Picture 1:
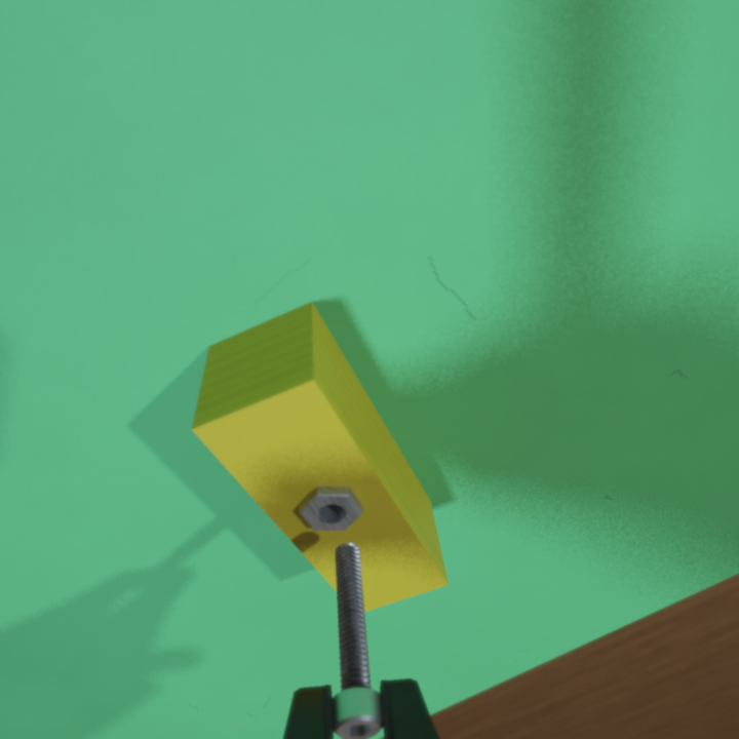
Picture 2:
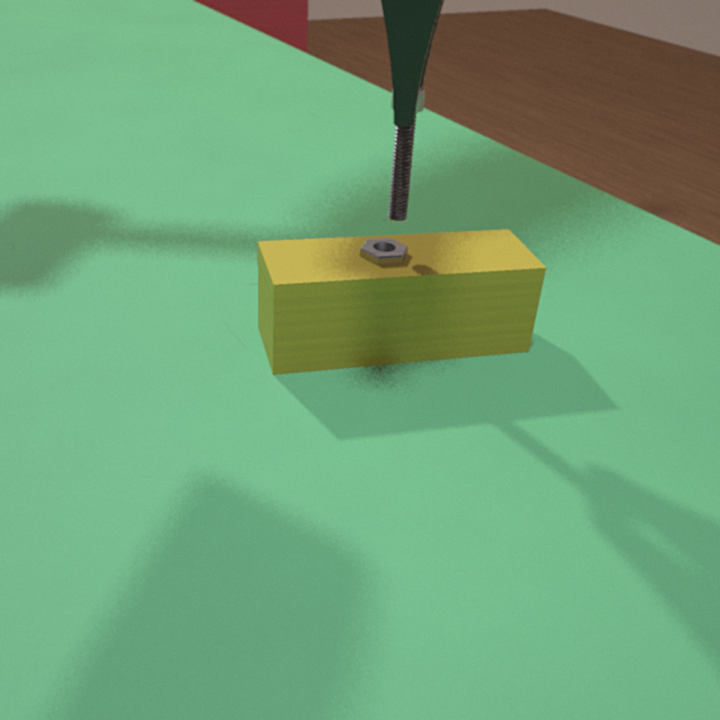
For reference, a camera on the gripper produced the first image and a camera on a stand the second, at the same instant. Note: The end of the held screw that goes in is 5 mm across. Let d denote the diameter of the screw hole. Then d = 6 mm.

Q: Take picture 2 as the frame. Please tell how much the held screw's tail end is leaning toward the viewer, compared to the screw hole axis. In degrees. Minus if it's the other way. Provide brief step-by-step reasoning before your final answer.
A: If it were straight, the held screw would be seen about 67° from end-on
It's seen about 67° from end-on
Its tail end leans 67 - 67 = 0°
Answer: 0
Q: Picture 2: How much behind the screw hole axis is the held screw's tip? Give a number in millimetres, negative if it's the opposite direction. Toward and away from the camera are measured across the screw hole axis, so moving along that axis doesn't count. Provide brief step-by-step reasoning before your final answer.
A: Picture 2: tip at (397, 218), screw hole at (384, 246)
Picture 1: tip at (347, 549), screw hole at (331, 514)
Let g be the gap along the axis, d the offset away from picture 2's camera, and s the offset to the right in picture 2
s ≈ 2.6 mm
In picture 2 it looks 7.4 mm out along the axis: 0.91 g + 0.42 d = 7.4
In picture 1 it looks 2.7 mm across the axis (right is positive): 1.0 d + 0.09 s = 2.7
Solving: g = 7.0 mm, d = 2.5 mm
Answer: 2.5
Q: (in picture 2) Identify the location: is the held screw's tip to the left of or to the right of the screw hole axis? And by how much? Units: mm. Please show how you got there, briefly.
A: Tip at (397, 218), screw hole at (384, 246)
Gap along the axis ≈ 7.0 mm
Pushed straight in, it lands at (394, 243)
Its miss has a component of 10.0 px to the right
Scale that way ≈ 3.88 px/mm
Offset = 10.0 / 3.88 = 2.6 mm
Answer: right, 2.6 mm
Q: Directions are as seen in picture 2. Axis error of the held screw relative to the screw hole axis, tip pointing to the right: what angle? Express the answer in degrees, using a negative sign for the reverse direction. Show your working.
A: Tip at (397, 218)
20 mm back along its center line: (404, 141)
If it were straight, that would be at (404, 141)
The difference has a component of 0.6 px to the left
At about 4.14 px/mm, that's 0.6 / 4.14 = 0.1 mm
Its tail end leans asin(0.1 / 20) = 0° that way
Answer: 0
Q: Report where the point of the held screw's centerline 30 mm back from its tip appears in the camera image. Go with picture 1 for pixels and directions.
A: (357, 712)
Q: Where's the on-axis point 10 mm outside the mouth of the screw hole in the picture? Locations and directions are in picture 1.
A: (333, 556)
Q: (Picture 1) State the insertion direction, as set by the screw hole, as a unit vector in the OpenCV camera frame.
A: [-0.09, -0.61, 0.79]
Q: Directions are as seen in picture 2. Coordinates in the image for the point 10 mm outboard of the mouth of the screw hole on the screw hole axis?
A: (387, 210)
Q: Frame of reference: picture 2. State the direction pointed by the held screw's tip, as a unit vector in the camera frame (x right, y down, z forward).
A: [-0.06, 0.84, 0.54]
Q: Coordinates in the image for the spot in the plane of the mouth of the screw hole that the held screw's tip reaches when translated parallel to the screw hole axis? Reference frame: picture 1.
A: (345, 520)
